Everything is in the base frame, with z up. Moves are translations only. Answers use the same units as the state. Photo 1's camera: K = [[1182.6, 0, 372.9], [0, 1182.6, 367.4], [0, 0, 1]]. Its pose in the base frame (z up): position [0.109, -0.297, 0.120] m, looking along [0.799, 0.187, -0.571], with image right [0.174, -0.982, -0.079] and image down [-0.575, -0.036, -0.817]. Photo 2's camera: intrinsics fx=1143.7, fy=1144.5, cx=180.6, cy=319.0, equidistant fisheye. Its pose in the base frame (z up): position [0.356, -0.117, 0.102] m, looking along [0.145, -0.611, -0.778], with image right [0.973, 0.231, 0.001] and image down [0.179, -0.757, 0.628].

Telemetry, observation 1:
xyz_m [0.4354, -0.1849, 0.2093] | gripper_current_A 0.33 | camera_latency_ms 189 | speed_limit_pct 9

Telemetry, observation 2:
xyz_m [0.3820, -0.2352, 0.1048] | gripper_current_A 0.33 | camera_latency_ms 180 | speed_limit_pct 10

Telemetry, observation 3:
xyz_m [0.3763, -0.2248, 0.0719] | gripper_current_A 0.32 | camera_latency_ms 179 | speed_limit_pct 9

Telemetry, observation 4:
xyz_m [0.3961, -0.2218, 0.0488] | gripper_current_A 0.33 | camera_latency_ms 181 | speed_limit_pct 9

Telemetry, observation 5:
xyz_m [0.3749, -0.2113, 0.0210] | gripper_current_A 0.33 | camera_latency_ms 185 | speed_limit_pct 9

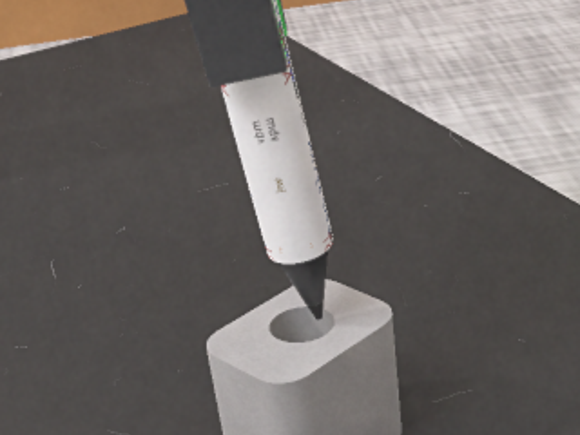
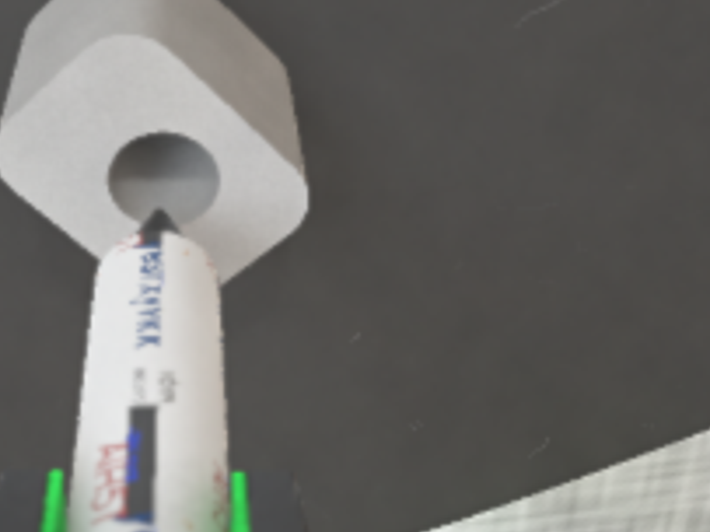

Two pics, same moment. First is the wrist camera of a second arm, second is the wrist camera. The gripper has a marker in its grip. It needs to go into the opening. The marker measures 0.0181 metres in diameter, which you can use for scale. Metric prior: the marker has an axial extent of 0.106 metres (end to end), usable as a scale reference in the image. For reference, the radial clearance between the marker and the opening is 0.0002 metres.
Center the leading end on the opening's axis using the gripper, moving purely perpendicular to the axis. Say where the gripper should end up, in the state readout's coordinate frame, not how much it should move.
[0.3744, -0.2063, 0.0210]
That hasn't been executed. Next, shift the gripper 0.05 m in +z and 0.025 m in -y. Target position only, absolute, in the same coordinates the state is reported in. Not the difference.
[0.3749, -0.2363, 0.0710]
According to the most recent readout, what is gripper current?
0.33 A
